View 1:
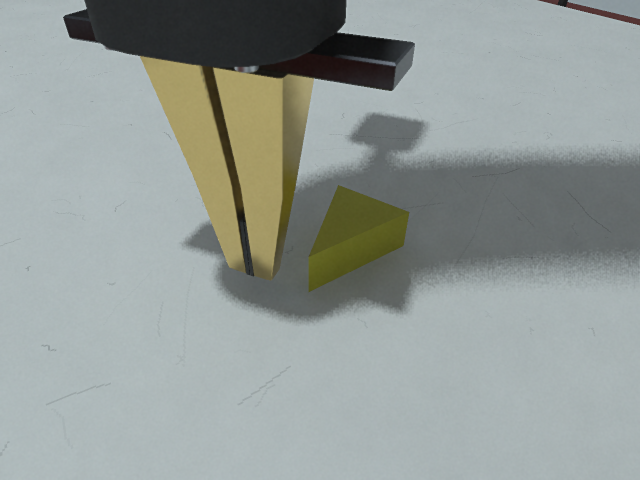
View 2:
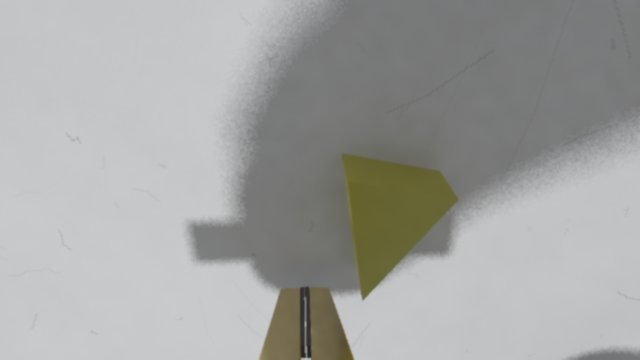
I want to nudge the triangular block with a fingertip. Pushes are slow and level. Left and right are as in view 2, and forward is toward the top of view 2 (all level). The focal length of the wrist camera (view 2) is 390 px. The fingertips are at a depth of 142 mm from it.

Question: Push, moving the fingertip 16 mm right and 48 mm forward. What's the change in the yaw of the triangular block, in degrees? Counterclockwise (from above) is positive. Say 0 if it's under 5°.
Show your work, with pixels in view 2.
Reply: The push goes from (304, 292) to (354, 177).
In view 2, it goes mostly up.
The center of mass is at (383, 215).
The push's line passes left of the center of mass.
Pushing up, left of the center of mass, turns it clockwise.
Answer: -15

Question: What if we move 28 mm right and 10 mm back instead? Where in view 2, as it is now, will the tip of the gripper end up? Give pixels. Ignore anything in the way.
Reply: (378, 309)

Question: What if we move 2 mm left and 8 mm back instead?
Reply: (298, 308)
